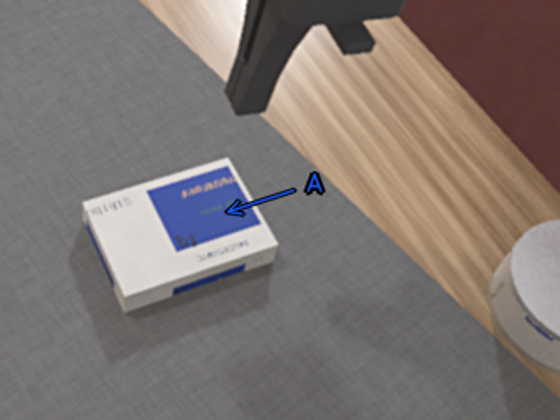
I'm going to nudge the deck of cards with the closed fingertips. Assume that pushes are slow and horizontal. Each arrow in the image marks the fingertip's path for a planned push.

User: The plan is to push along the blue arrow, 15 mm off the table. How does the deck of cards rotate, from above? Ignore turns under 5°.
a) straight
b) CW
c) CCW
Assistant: a
